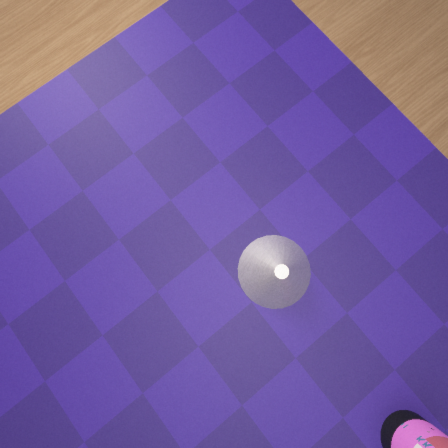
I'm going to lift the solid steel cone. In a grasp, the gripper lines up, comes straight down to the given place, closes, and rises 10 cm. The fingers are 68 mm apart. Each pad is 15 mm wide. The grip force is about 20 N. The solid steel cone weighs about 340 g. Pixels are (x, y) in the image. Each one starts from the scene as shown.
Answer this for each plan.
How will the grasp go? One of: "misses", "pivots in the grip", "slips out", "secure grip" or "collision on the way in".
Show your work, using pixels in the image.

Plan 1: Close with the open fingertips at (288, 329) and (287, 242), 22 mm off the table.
Way in: clear.
The fingers overlap it by 12 mm from their tips.
They meet a corner or a slope.
That's too steep for friction to hold.
Answer: slips out

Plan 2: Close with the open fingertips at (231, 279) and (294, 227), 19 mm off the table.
Way in: clear.
The fingers overlap it by 7 mm from their tips.
They meet a corner or a slope.
That's too steep for friction to hold.
Answer: slips out
